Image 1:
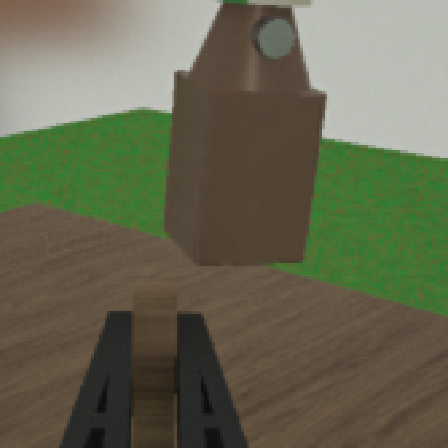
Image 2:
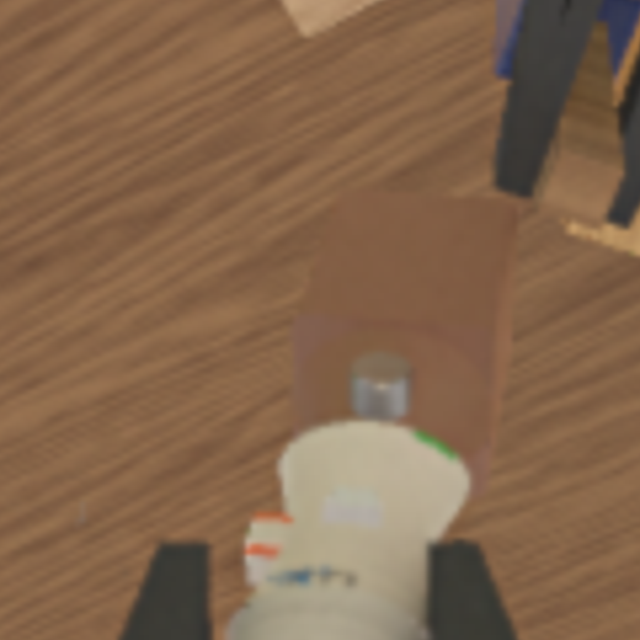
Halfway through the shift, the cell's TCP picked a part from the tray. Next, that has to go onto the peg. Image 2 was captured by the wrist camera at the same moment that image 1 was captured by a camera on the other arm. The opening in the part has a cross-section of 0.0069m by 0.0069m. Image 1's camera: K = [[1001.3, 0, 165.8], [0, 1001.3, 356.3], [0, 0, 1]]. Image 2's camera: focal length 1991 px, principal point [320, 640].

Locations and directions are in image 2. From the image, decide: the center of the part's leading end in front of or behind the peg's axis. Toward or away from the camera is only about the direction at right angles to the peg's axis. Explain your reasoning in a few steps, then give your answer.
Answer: Image 2: leading end at [425, 275], peg at [580, 191]
Image 1: leading end at [231, 245], peg at [155, 286]
Let g be the gap along the axis, d the offset away from image 2's camera, and s the offset to the right in image 2
s ≈ -15.0 mm
In image 2 it looks 6.5 mm out along the axis: 0.39 g + 0.92 d + 0.09 s = 6.5
In image 1 it looks 6.4 mm out along the axis: 0.91 g + 0.4 d - 0.13 s = 6.4
Solving: g = 1.4 mm, d = 7.9 mm
Answer: behind

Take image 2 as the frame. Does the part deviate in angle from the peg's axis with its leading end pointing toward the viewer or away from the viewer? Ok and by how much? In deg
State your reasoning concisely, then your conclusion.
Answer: If it were straight, the part would be seen about 25° from end-on
It's seen about 29° from end-on
Its rear end leans 29 - 25 = 4° away from the viewer, so its leading end points toward the viewer
Answer: 4° toward

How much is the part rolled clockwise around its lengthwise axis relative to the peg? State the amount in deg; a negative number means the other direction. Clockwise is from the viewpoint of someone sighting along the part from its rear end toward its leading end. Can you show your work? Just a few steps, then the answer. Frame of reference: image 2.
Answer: Across its leading end, its midline runs from [336, 269] to [515, 281]
Matched to the peg, that would run from [340, 245] to [509, 305]
So it's rolled about 17° anticlockwise
Answer: -17

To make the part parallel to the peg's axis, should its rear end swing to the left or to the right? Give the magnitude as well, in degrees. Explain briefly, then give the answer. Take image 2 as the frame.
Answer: Leading end at [425, 275]
50 mm back along its center line: [348, 576]
If it were straight, that would be at [402, 549]
The difference has a component of 55.1 px to the left
At about 12.71 px/mm, that's 55.1 / 12.71 = 4.3 mm
Its rear end leans asin(4.3 / 50) = 5° that way, so its leading end points to the right
Answer: 5° right

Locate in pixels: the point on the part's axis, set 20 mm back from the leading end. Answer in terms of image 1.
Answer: [245, 115]

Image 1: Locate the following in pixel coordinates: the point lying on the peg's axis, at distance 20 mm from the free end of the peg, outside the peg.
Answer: [156, 151]

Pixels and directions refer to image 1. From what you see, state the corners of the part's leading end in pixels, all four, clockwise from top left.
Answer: [160, 228], [263, 227], [306, 263], [194, 266]

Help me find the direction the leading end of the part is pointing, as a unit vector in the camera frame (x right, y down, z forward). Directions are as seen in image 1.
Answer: [-0.08, 0.91, 0.41]

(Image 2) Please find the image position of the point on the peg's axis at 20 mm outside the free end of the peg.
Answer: [587, 280]

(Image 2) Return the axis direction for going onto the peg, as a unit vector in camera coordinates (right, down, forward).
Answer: [0.08, -0.58, 0.81]

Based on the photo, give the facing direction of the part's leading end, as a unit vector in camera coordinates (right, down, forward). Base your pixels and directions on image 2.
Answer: [0.16, -0.62, 0.77]

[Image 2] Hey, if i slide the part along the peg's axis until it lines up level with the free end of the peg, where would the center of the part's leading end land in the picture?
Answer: [425, 269]

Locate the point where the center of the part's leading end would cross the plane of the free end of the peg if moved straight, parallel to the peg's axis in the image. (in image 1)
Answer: [230, 253]

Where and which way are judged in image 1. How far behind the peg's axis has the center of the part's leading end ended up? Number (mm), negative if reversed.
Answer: 12.8
